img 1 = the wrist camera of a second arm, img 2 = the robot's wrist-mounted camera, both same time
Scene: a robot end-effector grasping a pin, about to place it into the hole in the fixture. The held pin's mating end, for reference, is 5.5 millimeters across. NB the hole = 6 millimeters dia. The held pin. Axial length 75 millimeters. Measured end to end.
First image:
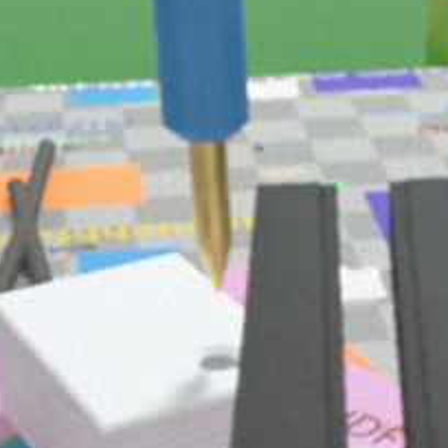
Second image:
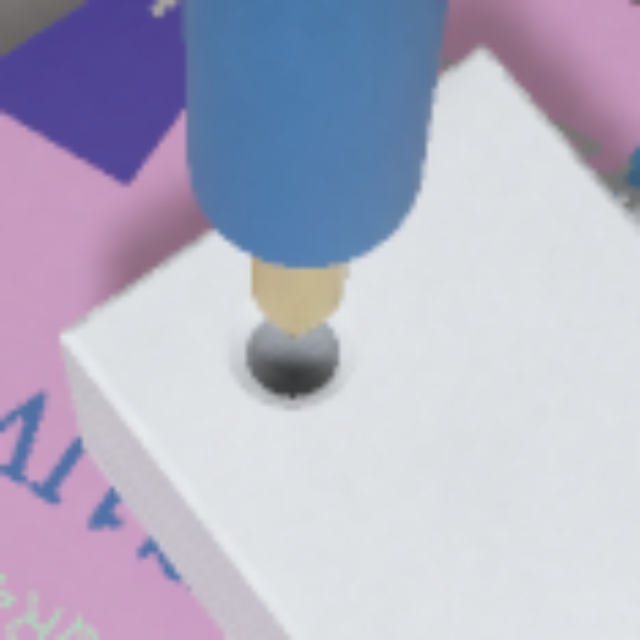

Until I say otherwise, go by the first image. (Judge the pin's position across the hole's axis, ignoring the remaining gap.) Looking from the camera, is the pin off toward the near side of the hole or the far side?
Far side

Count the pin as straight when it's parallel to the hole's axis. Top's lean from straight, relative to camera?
2° away from the camera.

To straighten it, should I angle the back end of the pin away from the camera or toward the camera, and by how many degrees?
Toward the camera, 2 degrees

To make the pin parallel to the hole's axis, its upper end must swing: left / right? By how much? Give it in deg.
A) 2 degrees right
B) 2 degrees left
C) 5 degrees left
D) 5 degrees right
A

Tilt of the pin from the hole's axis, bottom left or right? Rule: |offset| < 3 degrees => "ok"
ok
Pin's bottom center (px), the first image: (217, 292)
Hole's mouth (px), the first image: (218, 357)
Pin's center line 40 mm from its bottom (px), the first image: (199, 30)
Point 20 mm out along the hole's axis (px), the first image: (214, 237)
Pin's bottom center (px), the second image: (294, 332)
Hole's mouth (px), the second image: (292, 346)
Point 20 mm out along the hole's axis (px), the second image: (286, 218)
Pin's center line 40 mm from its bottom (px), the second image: (312, 54)
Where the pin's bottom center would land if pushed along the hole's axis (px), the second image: (297, 389)
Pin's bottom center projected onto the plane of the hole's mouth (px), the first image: (219, 347)

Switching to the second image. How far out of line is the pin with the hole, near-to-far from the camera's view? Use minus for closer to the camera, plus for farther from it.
-3 mm

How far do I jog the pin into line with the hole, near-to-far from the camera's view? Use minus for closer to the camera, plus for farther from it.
+3 mm
